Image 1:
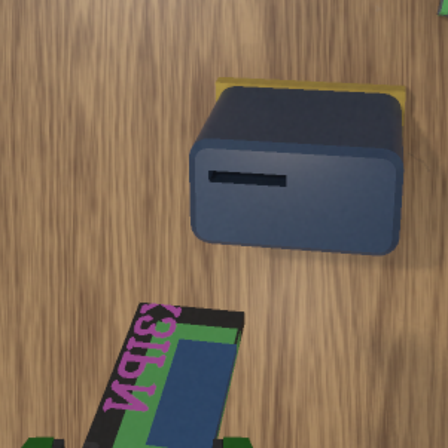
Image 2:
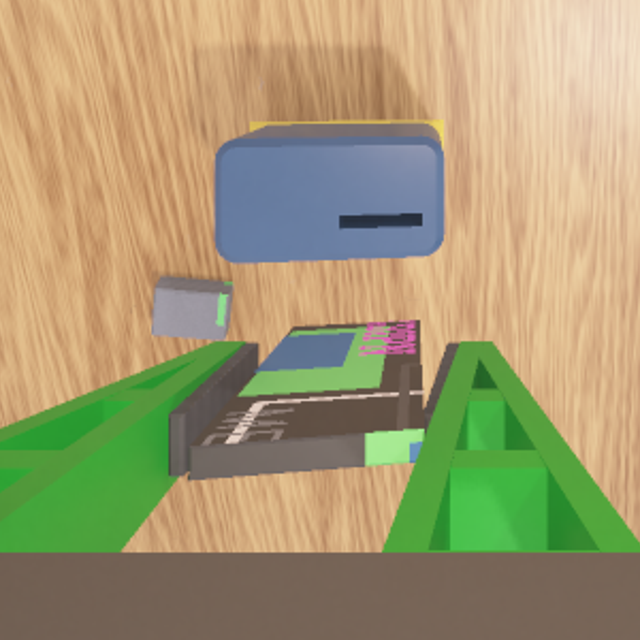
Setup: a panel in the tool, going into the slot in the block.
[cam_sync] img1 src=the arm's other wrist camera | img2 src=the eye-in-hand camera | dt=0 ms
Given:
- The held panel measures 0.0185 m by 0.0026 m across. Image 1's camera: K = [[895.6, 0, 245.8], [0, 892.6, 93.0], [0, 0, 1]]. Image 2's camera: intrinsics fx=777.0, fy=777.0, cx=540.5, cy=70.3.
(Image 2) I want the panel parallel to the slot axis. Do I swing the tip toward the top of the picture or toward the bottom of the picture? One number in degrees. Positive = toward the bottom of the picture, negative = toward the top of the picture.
-9.1
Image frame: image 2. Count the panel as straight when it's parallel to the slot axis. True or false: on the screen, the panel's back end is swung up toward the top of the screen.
True
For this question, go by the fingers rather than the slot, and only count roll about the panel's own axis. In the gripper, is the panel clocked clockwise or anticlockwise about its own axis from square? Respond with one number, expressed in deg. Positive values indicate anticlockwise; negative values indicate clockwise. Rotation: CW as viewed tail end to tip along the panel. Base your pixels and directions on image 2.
1.4
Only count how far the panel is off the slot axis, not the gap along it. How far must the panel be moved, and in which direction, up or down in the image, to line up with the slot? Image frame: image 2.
3.7 mm up
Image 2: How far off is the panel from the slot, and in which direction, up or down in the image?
3.7 mm down
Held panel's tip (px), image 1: [192, 311]
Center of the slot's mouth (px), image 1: [247, 178]
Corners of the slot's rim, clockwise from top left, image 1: [208, 170], [286, 175], [286, 186], [208, 181]
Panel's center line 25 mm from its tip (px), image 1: [156, 426]
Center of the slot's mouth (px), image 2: [380, 221]
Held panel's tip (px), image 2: [357, 331]
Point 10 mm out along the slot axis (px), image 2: [378, 230]
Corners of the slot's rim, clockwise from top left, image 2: [338, 215], [422, 213], [422, 226], [338, 228]
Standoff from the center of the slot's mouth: 64.2 mm
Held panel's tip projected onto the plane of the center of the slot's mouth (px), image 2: [380, 236]
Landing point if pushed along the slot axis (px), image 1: [247, 164]
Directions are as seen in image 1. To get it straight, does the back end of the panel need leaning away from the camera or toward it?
Toward the camera
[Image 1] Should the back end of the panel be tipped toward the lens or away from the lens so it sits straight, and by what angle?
Toward the lens, 8.9°
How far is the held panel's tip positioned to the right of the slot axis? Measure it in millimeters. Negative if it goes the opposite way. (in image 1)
-1.2
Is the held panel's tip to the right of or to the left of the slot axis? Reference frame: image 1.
Left
